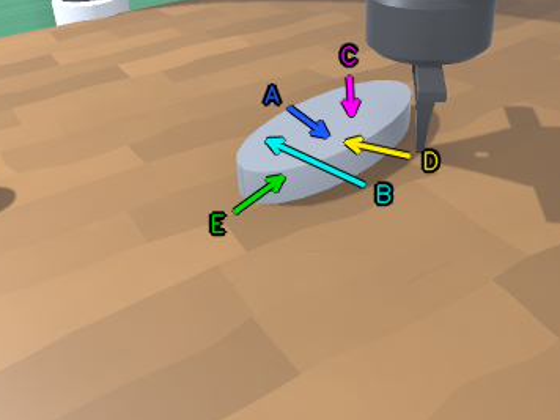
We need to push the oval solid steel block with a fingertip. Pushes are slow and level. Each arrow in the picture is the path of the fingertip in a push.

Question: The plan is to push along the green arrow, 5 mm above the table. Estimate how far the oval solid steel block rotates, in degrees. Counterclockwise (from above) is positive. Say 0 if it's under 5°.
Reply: 0
